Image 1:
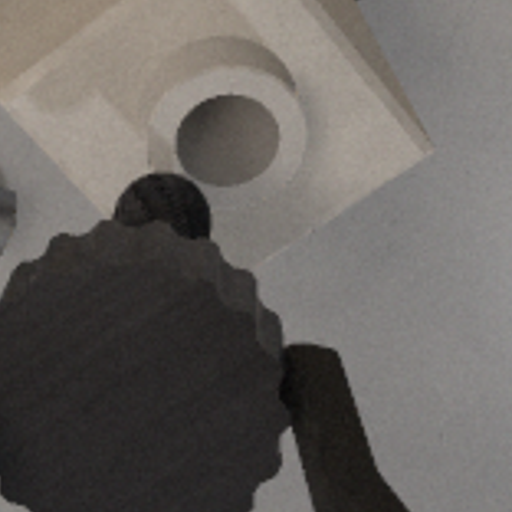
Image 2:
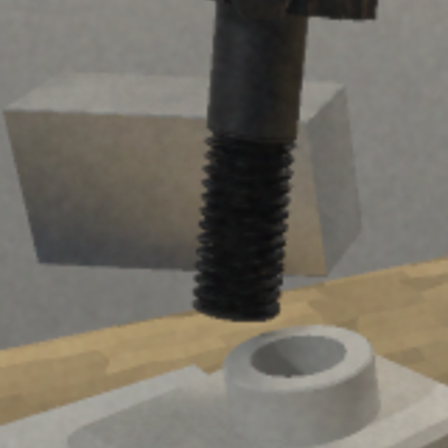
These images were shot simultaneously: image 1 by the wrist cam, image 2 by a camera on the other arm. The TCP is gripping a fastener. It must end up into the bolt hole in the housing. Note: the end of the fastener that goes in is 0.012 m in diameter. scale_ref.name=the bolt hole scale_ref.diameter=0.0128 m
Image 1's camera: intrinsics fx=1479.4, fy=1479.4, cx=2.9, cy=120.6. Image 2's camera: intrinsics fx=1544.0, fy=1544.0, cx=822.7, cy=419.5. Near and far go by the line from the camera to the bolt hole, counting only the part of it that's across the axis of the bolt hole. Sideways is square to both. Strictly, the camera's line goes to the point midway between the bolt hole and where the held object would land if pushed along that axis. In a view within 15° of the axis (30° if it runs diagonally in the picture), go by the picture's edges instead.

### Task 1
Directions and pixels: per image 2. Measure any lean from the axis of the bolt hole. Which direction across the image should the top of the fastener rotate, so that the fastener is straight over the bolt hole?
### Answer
Left

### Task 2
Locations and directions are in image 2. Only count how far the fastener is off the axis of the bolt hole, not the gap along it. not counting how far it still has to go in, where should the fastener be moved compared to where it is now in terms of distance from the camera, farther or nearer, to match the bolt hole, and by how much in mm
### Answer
nearer, 8.8 mm

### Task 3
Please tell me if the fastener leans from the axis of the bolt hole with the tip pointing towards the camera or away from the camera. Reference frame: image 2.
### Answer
Towards

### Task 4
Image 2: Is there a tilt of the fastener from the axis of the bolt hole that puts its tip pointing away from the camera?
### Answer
No

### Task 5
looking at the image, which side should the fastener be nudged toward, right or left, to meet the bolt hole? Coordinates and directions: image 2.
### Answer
right

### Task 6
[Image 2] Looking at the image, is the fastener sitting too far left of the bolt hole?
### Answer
Yes

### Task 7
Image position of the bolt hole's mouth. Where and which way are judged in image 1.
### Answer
(227, 141)

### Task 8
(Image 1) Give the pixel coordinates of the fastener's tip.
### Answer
(163, 216)

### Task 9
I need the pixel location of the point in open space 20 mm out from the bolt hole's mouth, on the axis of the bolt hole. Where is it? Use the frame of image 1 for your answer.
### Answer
(251, 227)

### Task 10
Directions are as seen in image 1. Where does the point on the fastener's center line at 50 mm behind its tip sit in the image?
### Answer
(127, 394)

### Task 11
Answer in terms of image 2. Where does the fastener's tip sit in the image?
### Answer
(235, 310)

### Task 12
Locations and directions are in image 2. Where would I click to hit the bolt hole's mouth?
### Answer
(298, 355)

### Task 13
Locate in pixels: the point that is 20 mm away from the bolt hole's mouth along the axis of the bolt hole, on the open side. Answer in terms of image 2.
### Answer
(278, 221)

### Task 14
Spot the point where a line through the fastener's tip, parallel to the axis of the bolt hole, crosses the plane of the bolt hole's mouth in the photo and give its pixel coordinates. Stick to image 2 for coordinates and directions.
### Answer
(240, 335)

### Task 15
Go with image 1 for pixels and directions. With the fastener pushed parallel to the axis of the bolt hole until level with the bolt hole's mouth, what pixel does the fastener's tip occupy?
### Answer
(160, 199)
